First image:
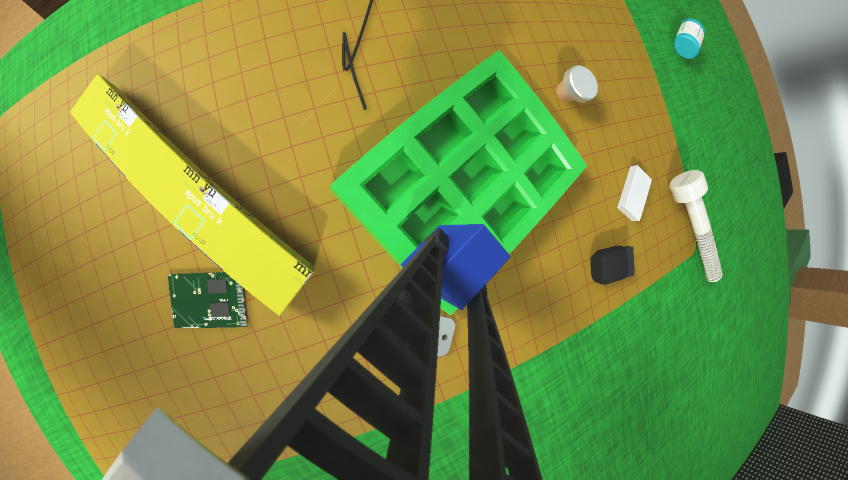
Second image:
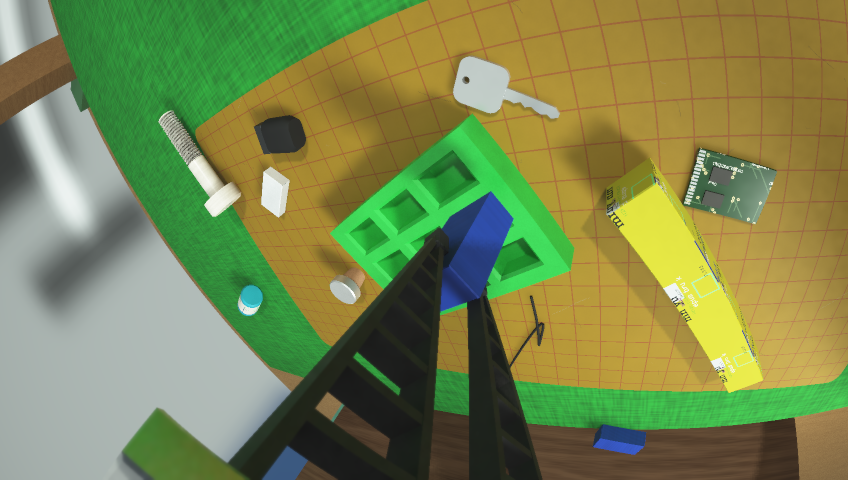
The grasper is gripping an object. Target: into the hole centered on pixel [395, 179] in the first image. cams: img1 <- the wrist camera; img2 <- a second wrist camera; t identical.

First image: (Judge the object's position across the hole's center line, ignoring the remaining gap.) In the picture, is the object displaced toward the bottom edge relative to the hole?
Yes

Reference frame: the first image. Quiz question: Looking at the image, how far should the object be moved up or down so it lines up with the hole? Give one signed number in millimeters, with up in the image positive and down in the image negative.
+40.6 mm

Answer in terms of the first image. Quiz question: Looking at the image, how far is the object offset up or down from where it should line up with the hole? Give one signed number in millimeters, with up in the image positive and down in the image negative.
-40.6 mm

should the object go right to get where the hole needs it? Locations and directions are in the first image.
no

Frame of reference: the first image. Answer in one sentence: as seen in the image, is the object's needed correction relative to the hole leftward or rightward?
Its needed correction is leftward.
